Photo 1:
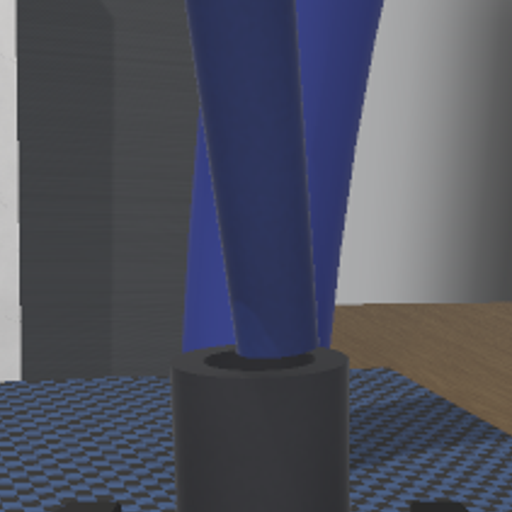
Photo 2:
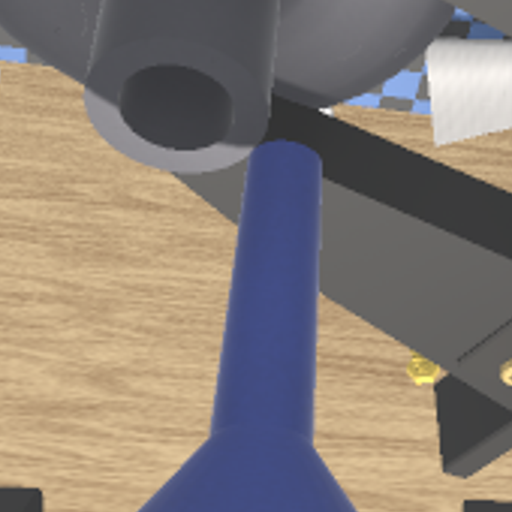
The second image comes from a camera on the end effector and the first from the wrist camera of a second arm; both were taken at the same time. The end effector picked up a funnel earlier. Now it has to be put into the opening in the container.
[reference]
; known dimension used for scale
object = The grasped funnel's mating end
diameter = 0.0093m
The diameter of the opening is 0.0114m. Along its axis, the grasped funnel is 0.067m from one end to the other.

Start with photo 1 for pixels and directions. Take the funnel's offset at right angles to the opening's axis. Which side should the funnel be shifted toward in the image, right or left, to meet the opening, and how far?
Left, 1.8 mm
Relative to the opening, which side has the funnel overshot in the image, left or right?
Right
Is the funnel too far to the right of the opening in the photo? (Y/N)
Y
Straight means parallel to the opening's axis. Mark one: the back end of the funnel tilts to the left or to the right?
left
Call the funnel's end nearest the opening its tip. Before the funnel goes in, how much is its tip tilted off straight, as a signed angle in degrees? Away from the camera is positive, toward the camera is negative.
+2°
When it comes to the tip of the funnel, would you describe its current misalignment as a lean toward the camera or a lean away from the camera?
Away
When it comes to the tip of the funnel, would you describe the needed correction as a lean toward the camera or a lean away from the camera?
Toward
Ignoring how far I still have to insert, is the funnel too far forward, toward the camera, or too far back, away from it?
It's too far forward.
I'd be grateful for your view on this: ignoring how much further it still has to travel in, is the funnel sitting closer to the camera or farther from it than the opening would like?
closer
